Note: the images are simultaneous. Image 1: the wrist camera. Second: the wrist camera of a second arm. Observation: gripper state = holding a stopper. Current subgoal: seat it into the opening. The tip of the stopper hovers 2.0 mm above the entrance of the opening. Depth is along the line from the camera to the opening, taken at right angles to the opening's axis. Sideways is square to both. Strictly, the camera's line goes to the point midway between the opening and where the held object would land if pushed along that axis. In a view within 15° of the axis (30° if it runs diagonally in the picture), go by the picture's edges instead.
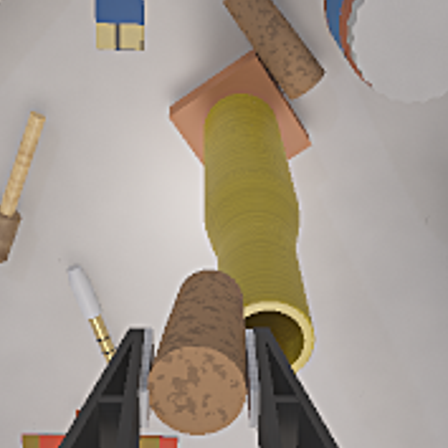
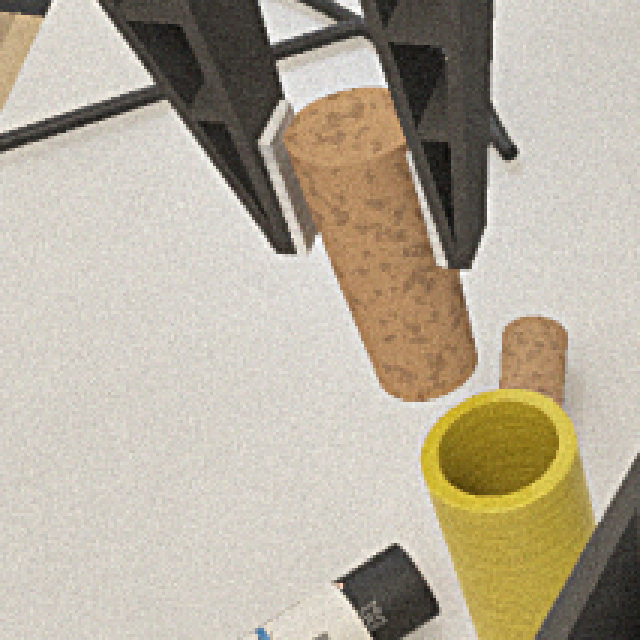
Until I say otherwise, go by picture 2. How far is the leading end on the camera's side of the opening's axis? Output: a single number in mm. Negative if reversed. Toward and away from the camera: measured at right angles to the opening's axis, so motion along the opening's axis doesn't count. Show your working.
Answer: Picture 2: leading end at [427, 366], opening at [498, 447]
Picture 1: leading end at [210, 300], opening at [267, 342]
Let g be the gap along the axis, d the offset away from picture 2's camera, and s the offset to the right in picture 2
s ≈ -6.3 mm
In picture 2 it looks 14.6 mm out along the axis: 0.62 g + 0.78 d + 0.01 s = 14.6
In picture 1 it looks -11.1 mm out along the axis: 0.51 g - 0.81 d - 0.28 s = -11.1
Solving: g = 2.0 mm, d = 17.2 mm
Final answer: -17.2
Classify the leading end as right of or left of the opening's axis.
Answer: Left
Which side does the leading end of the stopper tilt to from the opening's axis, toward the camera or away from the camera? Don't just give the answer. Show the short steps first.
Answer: Leading end at [427, 366]
30 mm back along its center line: [379, 212]
If it were straight, that would be at [385, 230]
The difference has a component of 19.5 px away from the camera
At about 5.04 px/mm, that's 19.5 / 5.04 = 3.9 mm
Its tail end leans asin(3.9 / 30) = 7° that way, so its leading end points toward the camera
Final answer: Toward
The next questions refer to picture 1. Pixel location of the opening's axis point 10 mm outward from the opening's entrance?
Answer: [270, 365]
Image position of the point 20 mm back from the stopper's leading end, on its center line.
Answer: [205, 335]
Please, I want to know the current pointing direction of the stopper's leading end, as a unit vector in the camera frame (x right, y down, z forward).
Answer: [0.02, -0.42, 0.91]
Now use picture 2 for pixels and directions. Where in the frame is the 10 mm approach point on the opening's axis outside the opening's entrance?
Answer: [486, 405]
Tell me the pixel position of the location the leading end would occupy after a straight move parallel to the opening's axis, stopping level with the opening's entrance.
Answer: [430, 375]
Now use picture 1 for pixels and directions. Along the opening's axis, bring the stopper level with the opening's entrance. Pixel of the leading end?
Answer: [210, 296]
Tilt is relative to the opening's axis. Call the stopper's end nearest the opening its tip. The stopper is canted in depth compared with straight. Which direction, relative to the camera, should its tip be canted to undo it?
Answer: Toward the camera
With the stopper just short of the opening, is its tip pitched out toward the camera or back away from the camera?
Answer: Back away from the camera
